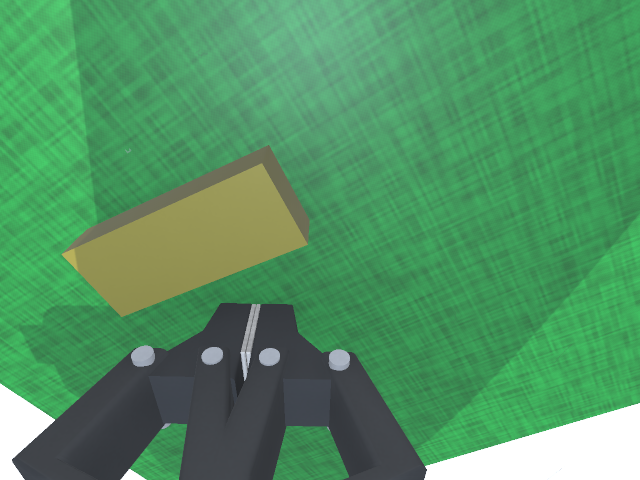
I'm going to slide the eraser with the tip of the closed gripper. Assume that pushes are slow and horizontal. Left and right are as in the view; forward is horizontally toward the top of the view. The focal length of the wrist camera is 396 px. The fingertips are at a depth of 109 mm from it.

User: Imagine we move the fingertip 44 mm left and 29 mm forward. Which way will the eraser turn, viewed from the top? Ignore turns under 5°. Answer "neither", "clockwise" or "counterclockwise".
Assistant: clockwise
